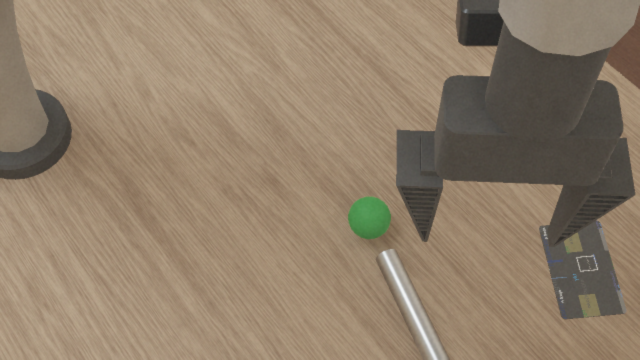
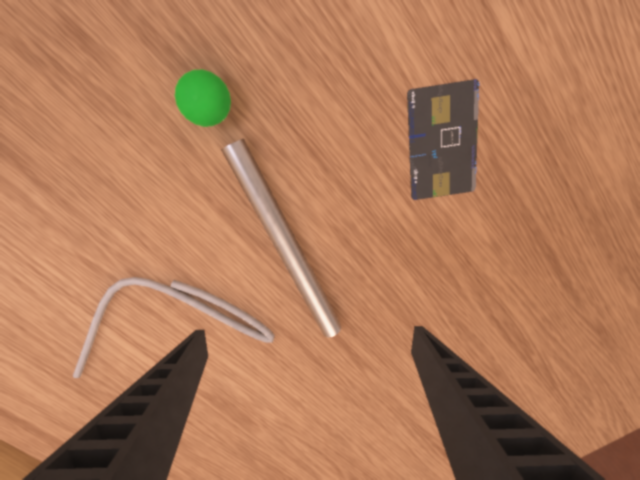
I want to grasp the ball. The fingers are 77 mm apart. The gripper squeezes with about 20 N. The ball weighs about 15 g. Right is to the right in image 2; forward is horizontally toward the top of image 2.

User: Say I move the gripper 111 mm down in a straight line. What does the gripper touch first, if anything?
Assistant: Nothing
